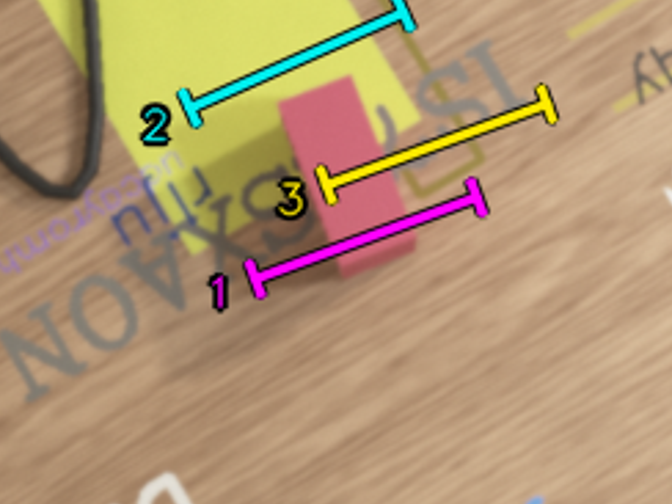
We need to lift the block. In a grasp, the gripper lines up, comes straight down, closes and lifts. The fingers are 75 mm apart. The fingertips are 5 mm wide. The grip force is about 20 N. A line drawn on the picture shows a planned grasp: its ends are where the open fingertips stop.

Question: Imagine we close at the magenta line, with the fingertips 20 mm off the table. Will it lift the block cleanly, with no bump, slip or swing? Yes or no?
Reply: Yes
